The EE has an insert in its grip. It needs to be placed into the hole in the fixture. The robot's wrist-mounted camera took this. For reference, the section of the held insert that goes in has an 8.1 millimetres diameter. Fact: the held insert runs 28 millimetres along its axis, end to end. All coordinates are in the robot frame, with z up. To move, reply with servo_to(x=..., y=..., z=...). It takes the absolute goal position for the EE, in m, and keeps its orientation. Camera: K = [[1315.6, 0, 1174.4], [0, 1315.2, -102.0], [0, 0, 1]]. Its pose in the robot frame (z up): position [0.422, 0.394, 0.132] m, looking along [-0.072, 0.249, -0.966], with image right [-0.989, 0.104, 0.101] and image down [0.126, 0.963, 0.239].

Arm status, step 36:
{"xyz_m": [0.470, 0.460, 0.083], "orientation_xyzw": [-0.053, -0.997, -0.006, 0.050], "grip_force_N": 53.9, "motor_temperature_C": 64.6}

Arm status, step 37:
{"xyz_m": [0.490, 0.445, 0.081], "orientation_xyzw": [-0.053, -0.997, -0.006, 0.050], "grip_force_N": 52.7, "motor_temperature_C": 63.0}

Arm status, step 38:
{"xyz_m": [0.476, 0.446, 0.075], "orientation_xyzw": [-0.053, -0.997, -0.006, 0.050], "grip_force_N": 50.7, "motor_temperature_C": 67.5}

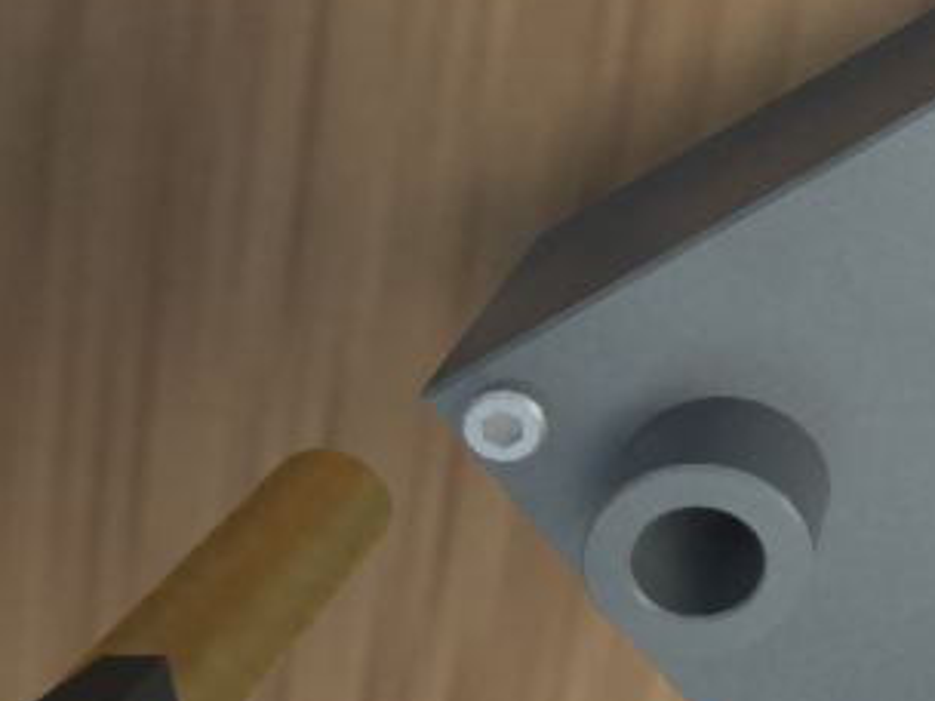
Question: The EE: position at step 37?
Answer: [0.490, 0.445, 0.081]
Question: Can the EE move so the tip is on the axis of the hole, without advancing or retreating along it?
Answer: servo_to(x=0.461, y=0.468, z=0.075)
